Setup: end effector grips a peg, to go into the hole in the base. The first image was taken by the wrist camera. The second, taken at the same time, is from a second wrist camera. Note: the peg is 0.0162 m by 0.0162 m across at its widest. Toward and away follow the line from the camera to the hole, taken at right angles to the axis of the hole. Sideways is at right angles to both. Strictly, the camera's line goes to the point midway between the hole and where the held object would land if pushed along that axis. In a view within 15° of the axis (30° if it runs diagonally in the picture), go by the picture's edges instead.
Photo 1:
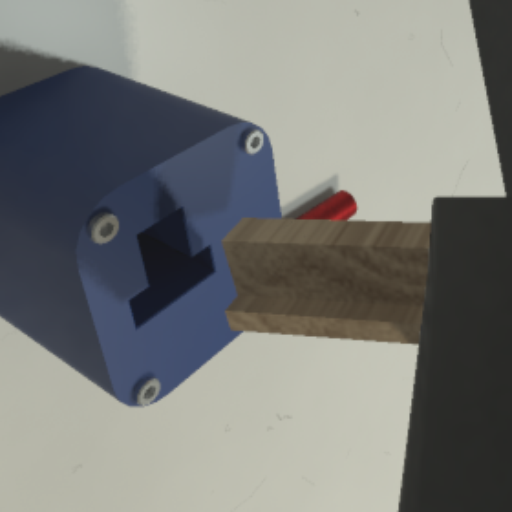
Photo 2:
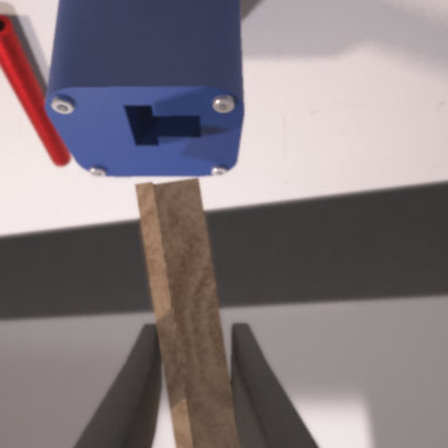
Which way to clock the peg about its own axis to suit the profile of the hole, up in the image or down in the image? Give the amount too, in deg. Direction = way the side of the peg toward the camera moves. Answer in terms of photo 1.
down, 1°
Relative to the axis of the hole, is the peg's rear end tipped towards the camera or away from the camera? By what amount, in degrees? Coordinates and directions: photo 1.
away, 4°
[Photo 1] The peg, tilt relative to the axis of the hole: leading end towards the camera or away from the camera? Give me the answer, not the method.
towards
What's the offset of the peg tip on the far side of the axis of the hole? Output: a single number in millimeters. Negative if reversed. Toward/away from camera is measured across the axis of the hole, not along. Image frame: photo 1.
3
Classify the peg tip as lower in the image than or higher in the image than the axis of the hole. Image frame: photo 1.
higher
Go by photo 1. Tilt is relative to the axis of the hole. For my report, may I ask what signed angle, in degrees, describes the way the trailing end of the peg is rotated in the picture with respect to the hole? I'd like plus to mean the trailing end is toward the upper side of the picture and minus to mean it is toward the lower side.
+19°
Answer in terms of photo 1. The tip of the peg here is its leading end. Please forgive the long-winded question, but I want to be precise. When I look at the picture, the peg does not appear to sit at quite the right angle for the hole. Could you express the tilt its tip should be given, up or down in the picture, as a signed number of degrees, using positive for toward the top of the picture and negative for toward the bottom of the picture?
+19°
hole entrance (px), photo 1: (169, 261)
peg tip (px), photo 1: (243, 265)
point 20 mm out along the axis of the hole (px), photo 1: (243, 300)
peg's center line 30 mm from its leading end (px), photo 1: (392, 272)
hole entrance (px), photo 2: (165, 127)
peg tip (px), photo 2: (168, 184)
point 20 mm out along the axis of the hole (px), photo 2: (163, 196)
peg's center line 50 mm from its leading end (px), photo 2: (197, 368)
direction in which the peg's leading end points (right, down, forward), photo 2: [-0.15, -0.99, 0.00]
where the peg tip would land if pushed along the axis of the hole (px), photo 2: (169, 139)
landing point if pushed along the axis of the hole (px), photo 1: (194, 241)
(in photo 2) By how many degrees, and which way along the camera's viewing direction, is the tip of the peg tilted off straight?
17° toward the camera
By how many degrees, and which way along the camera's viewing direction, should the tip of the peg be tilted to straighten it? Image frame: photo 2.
17° away from the camera
